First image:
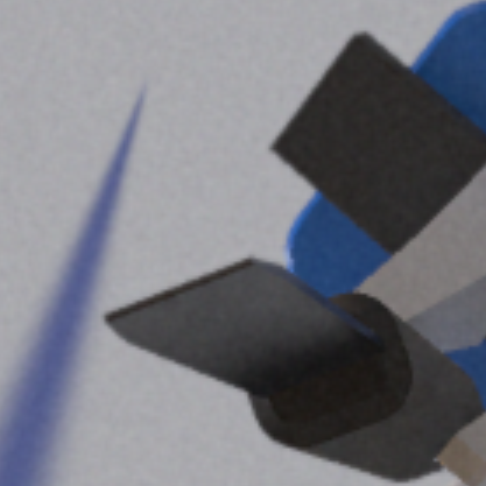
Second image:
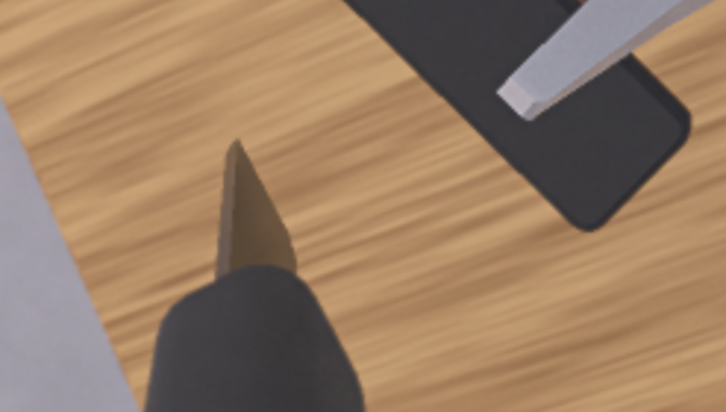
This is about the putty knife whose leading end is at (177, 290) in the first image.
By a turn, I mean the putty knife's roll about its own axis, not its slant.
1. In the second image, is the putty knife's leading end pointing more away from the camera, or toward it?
Away

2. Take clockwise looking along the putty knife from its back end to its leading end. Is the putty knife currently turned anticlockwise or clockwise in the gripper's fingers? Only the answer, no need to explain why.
Anticlockwise

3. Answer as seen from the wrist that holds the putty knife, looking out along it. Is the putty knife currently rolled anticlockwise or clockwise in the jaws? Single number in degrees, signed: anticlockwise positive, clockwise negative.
28

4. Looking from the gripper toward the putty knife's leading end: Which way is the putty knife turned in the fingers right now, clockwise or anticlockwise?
Anticlockwise

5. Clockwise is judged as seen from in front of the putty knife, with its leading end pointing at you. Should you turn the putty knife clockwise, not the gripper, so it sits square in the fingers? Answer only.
No
